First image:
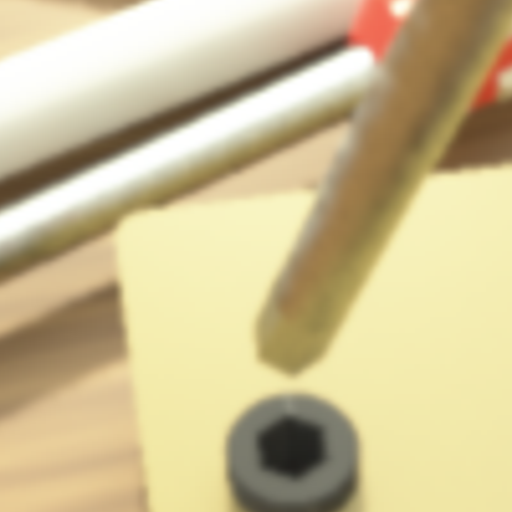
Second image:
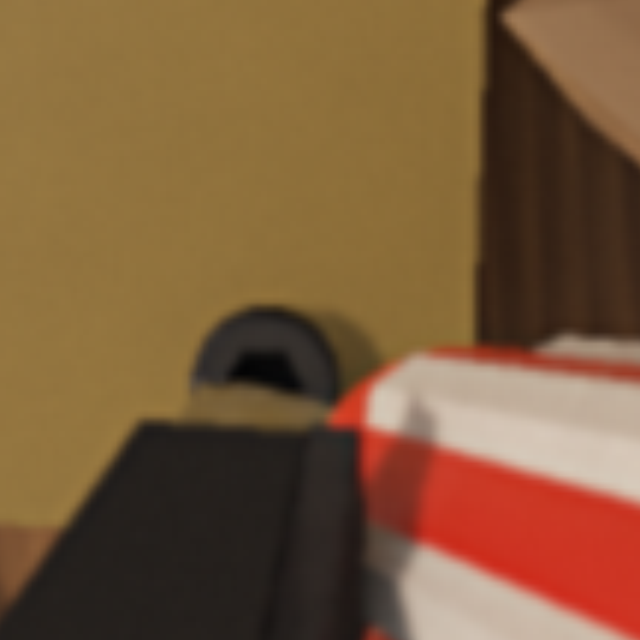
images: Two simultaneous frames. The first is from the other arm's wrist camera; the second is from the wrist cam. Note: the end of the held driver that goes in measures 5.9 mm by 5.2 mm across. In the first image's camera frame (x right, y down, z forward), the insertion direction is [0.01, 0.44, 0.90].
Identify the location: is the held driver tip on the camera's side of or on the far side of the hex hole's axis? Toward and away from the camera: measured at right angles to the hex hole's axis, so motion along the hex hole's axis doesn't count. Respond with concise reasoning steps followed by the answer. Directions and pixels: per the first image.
The first image: tip at [287, 343], hex hole at [292, 447]
The second image: tip at [218, 422], hex hole at [263, 388]
Let g be the gap along the axis, d the offset away from the first image's camera, and s the offset to the right in the first image
s ≈ 0.1 mm
In the first image it looks 7.8 mm out along the axis: 0.52 g + 0.86 d = 7.8
In the second image it looks -2.1 mm across the axis (right is positive): -0.97 d - 0.23 s = -2.1
Solving: g = 11.5 mm, d = 2.1 mm
Answer: far side
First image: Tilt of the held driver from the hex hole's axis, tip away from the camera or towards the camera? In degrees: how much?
13 deg away
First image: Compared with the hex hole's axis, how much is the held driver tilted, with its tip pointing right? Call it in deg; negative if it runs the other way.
-12
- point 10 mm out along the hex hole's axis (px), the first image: [288, 378]
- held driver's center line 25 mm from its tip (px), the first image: [358, 208]
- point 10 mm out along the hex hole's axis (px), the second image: [251, 422]
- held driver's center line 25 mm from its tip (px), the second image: [276, 444]
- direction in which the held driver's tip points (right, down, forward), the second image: [-0.25, 0.07, 0.97]
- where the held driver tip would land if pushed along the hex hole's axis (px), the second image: [233, 383]
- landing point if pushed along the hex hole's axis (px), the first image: [292, 423]
